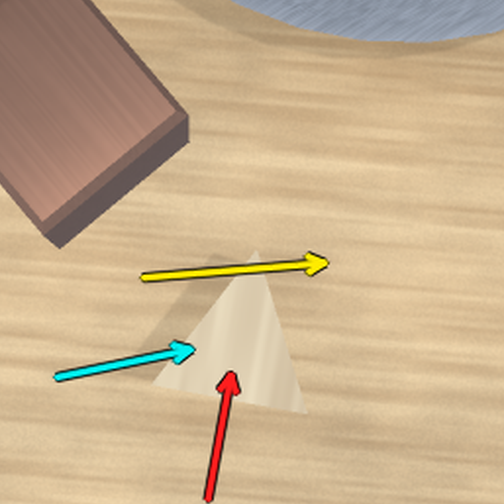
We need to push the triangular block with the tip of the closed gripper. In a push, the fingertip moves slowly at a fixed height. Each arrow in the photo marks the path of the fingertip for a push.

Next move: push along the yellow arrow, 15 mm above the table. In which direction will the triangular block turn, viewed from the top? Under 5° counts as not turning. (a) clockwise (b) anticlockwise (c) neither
a
